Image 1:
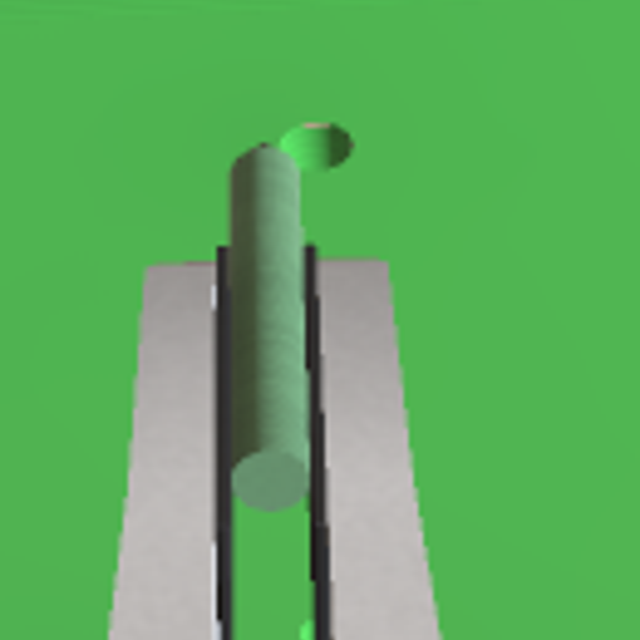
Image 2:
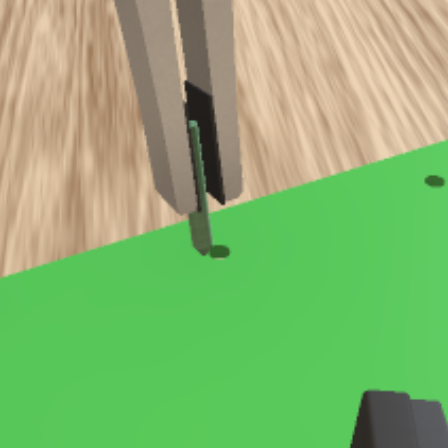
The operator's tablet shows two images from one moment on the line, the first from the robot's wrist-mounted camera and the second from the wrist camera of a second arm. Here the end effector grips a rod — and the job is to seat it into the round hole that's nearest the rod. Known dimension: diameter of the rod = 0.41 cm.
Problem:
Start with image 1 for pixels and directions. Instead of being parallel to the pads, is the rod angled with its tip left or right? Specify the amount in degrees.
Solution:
0.0 degrees
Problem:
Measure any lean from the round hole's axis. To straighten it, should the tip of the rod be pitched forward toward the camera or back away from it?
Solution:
The tip should be pitched forward toward the camera.
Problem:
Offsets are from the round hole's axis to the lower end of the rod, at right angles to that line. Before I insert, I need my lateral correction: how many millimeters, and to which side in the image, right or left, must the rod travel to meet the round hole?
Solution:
3 mm, right
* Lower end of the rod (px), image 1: [264, 149]
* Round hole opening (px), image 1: [316, 146]
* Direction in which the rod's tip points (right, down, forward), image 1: [-0.02, -0.46, 0.89]
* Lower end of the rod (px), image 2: [204, 254]
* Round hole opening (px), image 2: [219, 251]
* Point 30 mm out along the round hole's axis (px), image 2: [218, 122]
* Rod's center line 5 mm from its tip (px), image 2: [201, 232]
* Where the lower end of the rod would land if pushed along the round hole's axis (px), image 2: [204, 255]
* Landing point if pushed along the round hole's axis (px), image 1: [263, 146]
